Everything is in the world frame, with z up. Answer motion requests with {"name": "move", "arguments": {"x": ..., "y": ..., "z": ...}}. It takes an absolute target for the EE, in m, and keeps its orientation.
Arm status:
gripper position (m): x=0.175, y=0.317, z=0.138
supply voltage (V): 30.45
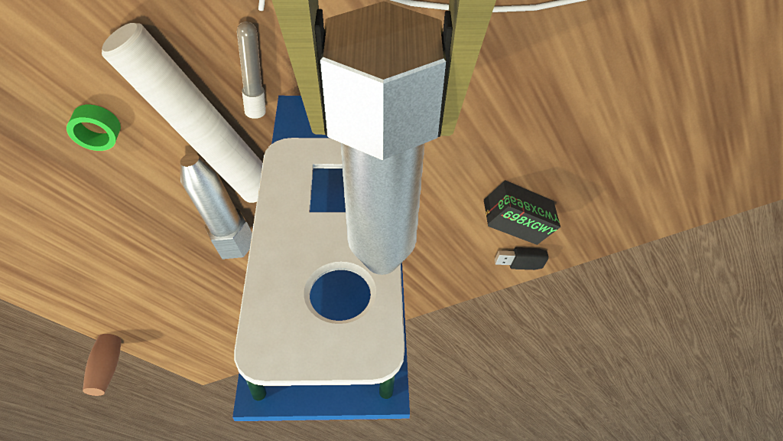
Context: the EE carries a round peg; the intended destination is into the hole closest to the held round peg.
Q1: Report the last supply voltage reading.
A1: 30.45 V
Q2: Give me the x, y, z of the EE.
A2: x=0.175, y=0.317, z=0.138
